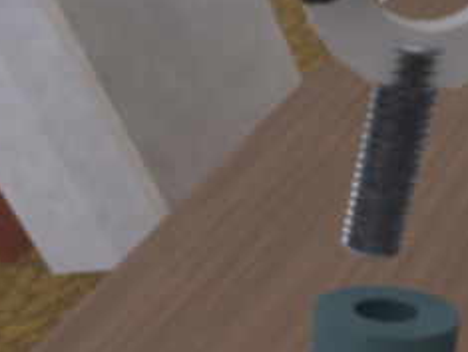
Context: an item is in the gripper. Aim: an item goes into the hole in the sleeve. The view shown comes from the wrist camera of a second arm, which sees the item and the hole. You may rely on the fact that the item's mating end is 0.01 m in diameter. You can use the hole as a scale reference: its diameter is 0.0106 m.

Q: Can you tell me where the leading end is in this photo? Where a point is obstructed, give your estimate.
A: (370, 247)
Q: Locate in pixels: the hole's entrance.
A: (385, 310)
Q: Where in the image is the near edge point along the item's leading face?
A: (368, 259)
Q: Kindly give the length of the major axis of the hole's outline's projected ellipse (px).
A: 65
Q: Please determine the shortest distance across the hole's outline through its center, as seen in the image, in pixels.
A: 23
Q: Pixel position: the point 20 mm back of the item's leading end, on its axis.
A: (395, 131)
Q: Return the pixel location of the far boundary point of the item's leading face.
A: (371, 235)
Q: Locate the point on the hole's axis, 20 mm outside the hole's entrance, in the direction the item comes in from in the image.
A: (396, 192)
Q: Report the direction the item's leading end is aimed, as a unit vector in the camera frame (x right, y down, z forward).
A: [-0.10, 0.85, 0.52]
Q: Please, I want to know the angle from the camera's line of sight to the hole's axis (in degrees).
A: 69
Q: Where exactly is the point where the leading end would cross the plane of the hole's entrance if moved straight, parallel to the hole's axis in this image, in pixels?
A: (365, 301)
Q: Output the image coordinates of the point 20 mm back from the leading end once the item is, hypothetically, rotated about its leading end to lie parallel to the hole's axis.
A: (380, 125)
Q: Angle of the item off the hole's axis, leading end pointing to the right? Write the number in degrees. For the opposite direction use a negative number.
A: -7
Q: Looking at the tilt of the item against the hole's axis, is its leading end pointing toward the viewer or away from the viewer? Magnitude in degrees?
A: 7° away
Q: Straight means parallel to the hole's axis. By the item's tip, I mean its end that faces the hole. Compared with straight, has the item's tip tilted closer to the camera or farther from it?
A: Farther from the camera.
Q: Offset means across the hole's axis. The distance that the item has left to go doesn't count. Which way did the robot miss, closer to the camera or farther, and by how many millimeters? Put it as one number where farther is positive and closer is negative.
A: +3.5 mm
